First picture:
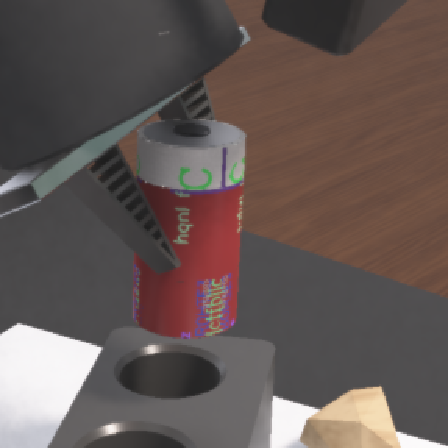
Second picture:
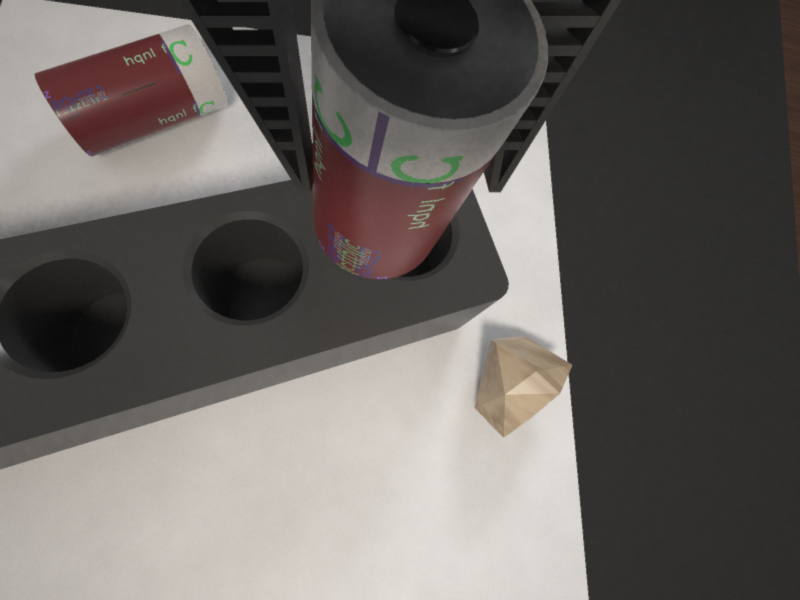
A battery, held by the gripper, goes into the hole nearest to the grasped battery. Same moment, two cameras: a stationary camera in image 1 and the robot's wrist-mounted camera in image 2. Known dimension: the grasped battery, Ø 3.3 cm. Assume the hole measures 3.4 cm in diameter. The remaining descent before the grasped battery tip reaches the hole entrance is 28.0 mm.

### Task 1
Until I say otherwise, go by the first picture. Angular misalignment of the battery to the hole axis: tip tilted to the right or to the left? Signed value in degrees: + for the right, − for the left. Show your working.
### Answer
Tip at [184, 316]
50 mm back along its center line: [190, 166]
If it were straight, that would be at [188, 168]
The difference has a component of 2.4 px to the right
At about 3.26 px/mm, that's 2.4 / 3.26 = 0.7 mm
Its upper end leans asin(0.7 / 50) = 1° that way, so its tip points to the left
=> -1
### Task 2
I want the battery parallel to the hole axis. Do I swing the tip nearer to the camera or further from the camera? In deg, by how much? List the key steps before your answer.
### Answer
Tip at [184, 316]
50 mm back along its center line: [190, 166]
If it were straight, that would be at [188, 168]
The difference has a component of 1.6 px further from the camera
At about 1.09 px/mm, that's 1.6 / 1.09 = 1.5 mm
Its upper end leans asin(1.5 / 50) = 2° that way, so its tip points nearer to the camera
=> 2° further
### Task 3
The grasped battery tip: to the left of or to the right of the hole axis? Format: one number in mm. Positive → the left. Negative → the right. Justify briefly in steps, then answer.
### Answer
Tip at [184, 316], hole at [170, 370]
Gap along the axis ≈ 28.0 mm
Pushed straight in, it lands at [182, 395]
Its miss has a component of 12.6 px to the right
Scale that way ≈ 3.04 px/mm
Offset = 12.6 / 3.04 = 4.1 mm
=> -4.1
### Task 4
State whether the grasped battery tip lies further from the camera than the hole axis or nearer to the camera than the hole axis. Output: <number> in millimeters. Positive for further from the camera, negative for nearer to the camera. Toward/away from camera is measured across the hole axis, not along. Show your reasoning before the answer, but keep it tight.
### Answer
The first picture: tip at [184, 316], hole at [170, 370]
The second picture: tip at [376, 220], hole at [405, 227]
Let g be the gap along the axis, d the offset away from the first picture's camera, and s the offset to the right in the first picture
s ≈ 4.1 mm
In the first picture it looks 16.7 mm out along the axis: 0.88 g + 0.48 d = 16.7
In the second picture it looks -7.9 mm across the axis (right is positive): 0.66 d + 0.75 s = -7.9
Solving: g = 28.0 mm, d = -16.6 mm
=> -16.6
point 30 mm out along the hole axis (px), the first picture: [172, 288]
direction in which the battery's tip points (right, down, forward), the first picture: [-0.06, 0.96, 0.26]
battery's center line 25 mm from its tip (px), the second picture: [391, 169]
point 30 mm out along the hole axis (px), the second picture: [423, 181]
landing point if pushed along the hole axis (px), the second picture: [367, 257]
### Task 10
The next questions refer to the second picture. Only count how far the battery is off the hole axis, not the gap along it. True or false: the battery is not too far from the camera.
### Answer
True
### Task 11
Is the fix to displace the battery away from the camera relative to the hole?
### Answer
Yes
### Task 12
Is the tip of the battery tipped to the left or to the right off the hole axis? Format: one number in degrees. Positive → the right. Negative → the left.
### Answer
-2
